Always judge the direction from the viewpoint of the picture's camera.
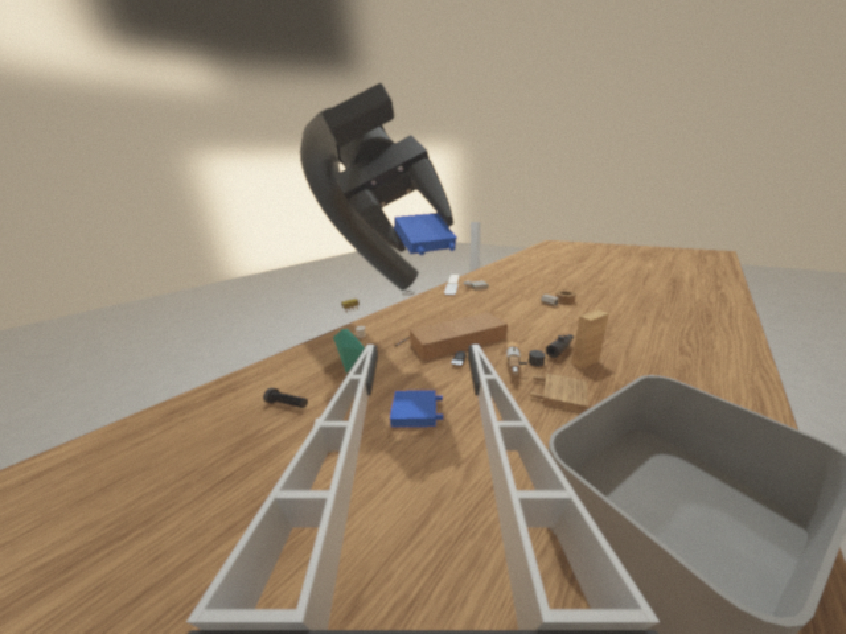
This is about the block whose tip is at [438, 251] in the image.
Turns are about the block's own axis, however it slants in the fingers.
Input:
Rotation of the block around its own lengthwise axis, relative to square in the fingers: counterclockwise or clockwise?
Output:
Clockwise
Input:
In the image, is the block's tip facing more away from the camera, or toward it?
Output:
Toward
